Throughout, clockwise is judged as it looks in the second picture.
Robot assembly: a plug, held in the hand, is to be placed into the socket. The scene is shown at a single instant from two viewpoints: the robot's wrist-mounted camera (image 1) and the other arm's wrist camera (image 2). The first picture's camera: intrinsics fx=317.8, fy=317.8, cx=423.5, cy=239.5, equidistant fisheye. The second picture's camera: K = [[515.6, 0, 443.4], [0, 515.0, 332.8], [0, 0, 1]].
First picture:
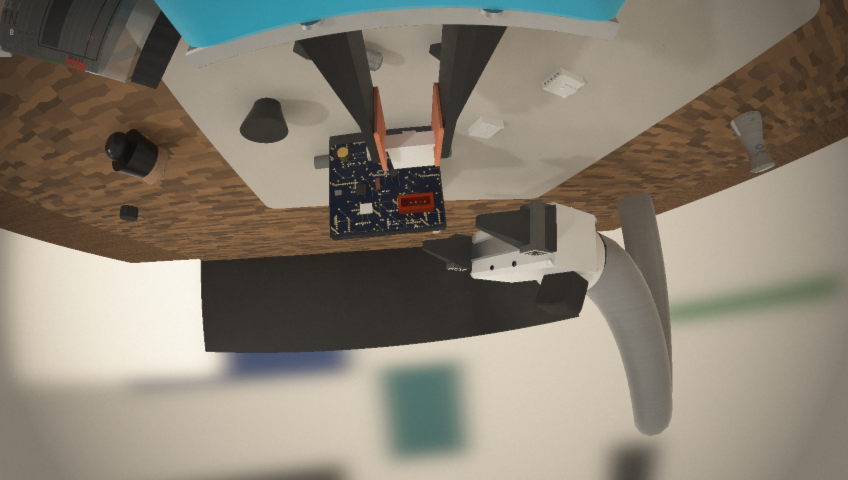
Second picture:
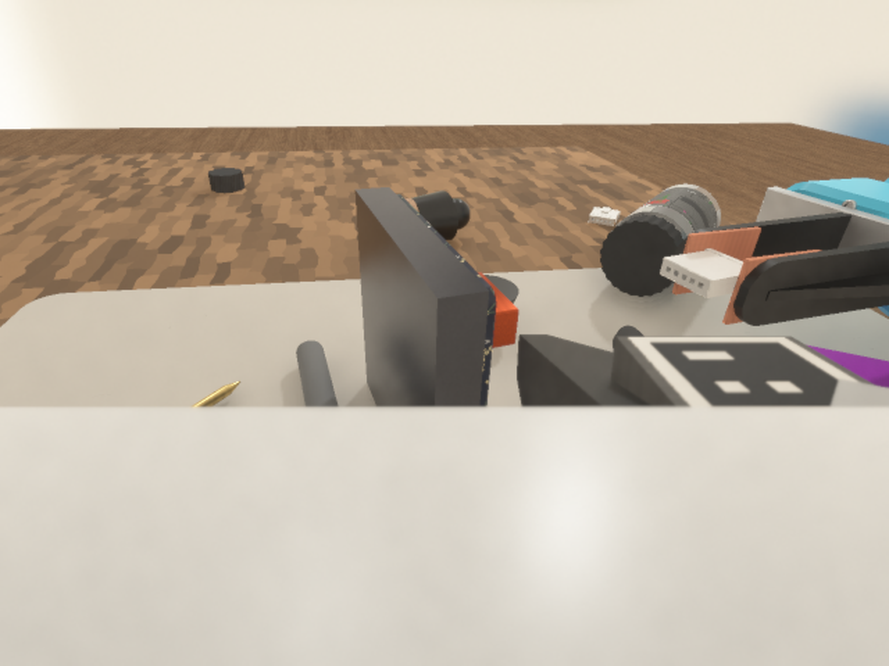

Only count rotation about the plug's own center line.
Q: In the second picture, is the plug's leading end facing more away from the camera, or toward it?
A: Toward
